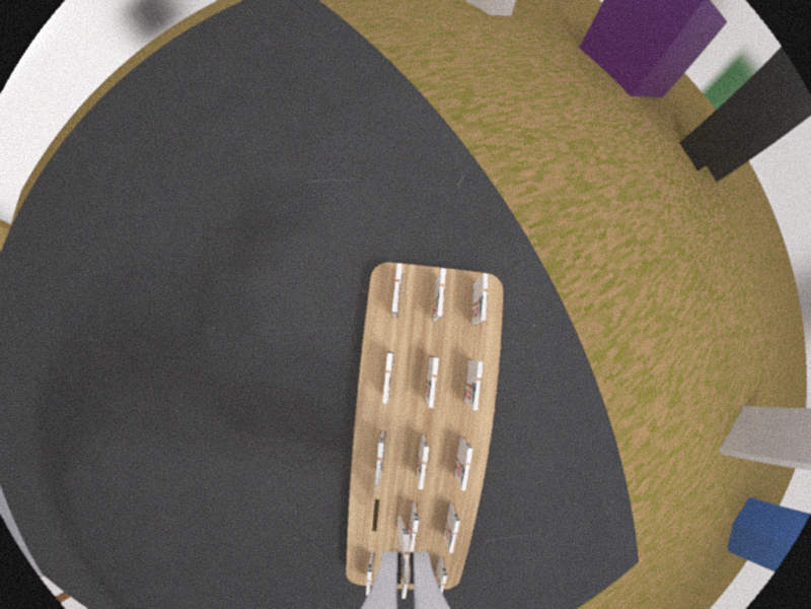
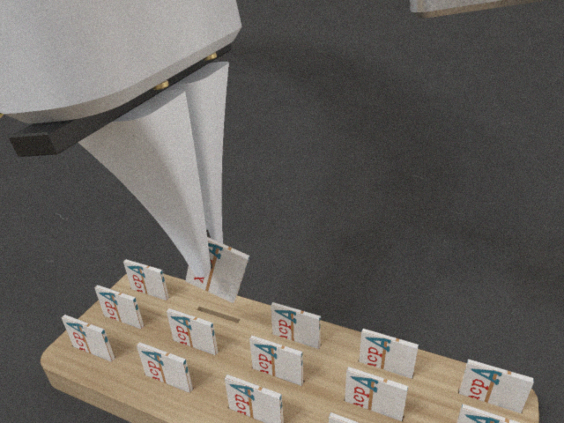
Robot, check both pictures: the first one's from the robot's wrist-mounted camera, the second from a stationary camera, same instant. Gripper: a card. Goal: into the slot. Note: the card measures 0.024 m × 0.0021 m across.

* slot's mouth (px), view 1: (375,515)
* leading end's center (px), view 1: (400,537)
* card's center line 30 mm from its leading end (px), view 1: (406,558)
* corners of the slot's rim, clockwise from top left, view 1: (374,499), (379,499), (376,531), (371,531)
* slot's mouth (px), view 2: (218,314)
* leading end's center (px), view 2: (210,290)
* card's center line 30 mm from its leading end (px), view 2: (221,248)
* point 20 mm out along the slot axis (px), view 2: (213,285)
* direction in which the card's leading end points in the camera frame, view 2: [-0.25, 0.69, 0.67]
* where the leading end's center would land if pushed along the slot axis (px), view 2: (218,337)
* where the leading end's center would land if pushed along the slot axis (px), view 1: (400,507)
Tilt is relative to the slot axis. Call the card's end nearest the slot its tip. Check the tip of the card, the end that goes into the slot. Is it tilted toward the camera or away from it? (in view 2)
Away from it
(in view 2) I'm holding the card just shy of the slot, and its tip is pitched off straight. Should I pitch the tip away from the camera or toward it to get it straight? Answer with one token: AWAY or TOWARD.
TOWARD
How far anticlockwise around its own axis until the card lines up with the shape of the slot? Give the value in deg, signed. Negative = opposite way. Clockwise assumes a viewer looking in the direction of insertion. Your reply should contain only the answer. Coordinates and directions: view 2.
-6
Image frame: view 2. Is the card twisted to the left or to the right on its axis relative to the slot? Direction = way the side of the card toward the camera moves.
right
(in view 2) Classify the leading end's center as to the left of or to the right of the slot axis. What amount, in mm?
left, 1.9 mm
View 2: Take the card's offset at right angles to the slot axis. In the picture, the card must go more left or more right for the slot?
More right
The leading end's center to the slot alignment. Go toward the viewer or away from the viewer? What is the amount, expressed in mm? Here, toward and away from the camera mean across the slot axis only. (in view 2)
away, 15.8 mm
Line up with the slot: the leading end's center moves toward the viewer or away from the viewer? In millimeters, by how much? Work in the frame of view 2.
away, 15.8 mm
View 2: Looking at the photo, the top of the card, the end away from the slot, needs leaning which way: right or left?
left
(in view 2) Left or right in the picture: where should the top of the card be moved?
Left
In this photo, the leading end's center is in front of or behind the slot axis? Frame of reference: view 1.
in front
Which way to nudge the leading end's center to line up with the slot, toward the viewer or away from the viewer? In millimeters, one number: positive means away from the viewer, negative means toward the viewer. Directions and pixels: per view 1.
7.8
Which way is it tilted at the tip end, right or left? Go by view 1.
left
